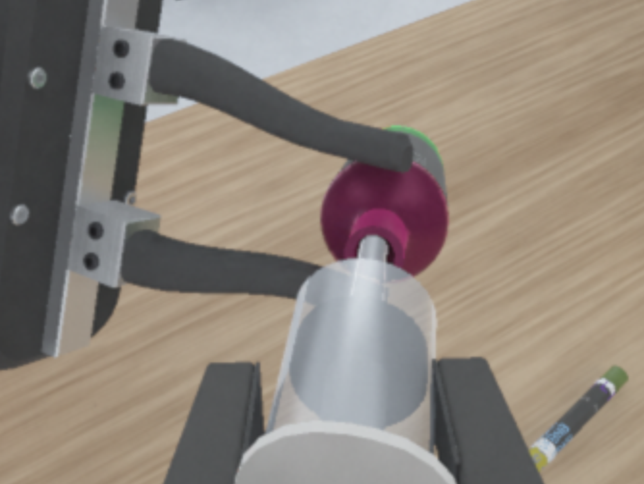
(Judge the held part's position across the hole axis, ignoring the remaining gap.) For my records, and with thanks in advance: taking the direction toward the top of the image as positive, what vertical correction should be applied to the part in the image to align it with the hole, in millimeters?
-3.2 mm

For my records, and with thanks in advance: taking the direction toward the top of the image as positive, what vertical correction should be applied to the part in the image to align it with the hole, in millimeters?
-3.2 mm

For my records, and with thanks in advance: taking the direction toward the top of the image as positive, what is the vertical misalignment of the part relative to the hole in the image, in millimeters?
+3.2 mm

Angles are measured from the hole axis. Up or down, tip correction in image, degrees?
Down 22°
